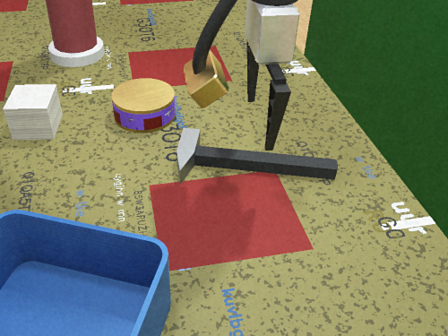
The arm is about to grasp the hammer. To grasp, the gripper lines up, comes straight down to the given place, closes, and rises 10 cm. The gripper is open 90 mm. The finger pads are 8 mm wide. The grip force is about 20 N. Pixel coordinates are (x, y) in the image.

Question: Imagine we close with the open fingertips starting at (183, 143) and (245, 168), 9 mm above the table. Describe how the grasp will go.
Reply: A finger hits the hammer on the way in.
